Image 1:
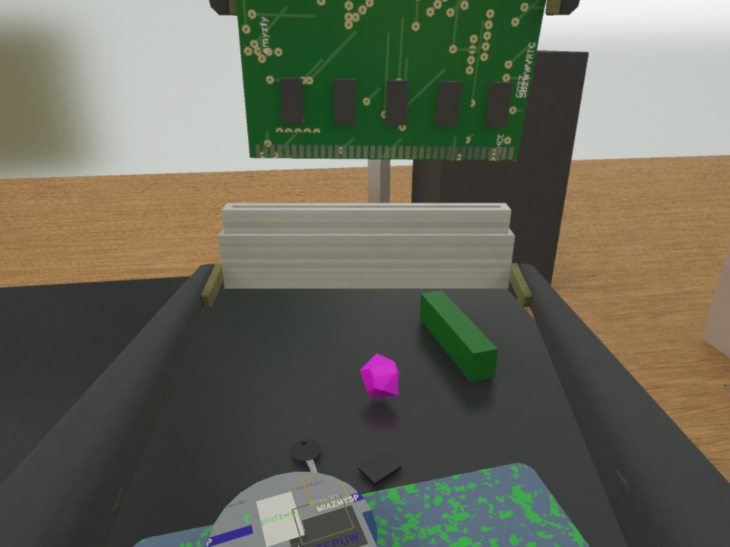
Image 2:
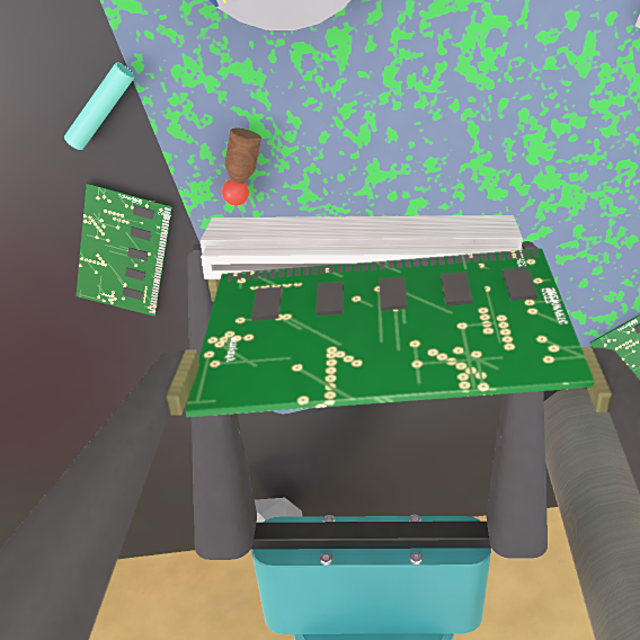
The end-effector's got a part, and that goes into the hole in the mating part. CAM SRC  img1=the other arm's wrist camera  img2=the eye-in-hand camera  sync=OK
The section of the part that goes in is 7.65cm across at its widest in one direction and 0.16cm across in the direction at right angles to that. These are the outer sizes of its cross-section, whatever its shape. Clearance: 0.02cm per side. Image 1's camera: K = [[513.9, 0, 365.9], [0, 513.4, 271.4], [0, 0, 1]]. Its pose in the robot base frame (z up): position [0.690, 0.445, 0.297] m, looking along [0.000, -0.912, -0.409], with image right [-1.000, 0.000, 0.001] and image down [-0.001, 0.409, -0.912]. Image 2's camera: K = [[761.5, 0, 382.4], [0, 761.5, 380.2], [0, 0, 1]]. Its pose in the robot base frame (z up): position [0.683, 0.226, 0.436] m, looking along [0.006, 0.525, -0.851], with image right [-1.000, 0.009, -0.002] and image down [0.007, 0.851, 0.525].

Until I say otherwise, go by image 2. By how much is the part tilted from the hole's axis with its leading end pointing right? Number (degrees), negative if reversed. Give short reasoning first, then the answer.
Leading end at [381, 263]
50 mm back along its center line: [388, 397]
If it were straight, that would be at [380, 373]
The difference has a component of 10.0 px right
At about 5.39 px/mm, that's 10.0 / 5.39 = 1.9 mm
Its back end leans asin(1.9 / 50) = 2° that way, so its leading end points left
So: -2
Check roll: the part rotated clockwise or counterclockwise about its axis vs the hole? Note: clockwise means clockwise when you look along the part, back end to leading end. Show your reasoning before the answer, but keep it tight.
Across its leading end, its midline runs from [229, 275] to [534, 251]
Matched to the hole, that would run from [227, 266] to [533, 260]
So it's rolled about 4° counterclockwise
So: counterclockwise
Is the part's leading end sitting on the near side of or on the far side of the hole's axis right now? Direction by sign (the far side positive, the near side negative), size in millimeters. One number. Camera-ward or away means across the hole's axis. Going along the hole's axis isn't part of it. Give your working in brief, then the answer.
Image 2: leading end at [381, 263], hole at [360, 266]
Image 1: leading end at [385, 158], hole at [366, 206]
Let g be the gap along the axis, d the offset away from image 2's camera, and s the offset to the right in image 2
s ≈ 5.0 mm
In image 2 it looks -1.1 mm out along the axis: 0.4 g + 0.91 d - 0.03 s = -1.1
In image 1 it looks 13.6 mm out along the axis: 0.95 g - 0.3 d - 0.02 s = 13.6
Solving: g = 12.4 mm, d = -6.5 mm
So: -6.5
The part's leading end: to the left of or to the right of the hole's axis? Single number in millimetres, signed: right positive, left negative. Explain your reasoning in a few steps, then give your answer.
Leading end at [381, 263], hole at [360, 266]
Gap along the axis ≈ 12.4 mm
Pushed straight in, it lands at [381, 243]
Its miss has a component of 19.8 px right
Scale that way ≈ 3.93 px/mm
Offset = 19.8 / 3.93 = 5.0 mm
So: 5.0
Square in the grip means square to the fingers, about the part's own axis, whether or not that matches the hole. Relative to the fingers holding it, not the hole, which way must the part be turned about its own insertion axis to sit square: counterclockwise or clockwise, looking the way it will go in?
Clockwise
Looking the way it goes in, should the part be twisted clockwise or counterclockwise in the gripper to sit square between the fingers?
It should be twisted clockwise in the gripper.
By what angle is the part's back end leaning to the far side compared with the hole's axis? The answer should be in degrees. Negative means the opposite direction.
6
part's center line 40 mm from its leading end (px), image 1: [393, 1]
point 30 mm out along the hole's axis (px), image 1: [366, 96]
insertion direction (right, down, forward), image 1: [0.00, 0.91, 0.42]
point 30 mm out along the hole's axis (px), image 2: [357, 321]
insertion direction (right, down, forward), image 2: [0.00, -0.53, 0.85]
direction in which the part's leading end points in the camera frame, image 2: [-0.03, -0.62, 0.78]
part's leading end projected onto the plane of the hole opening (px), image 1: [384, 200]
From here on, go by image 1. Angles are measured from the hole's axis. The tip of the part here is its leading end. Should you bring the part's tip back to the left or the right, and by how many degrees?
The right, 2°
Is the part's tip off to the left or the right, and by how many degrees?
The left, 2°
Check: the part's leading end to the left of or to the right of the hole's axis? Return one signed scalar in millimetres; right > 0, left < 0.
5.3
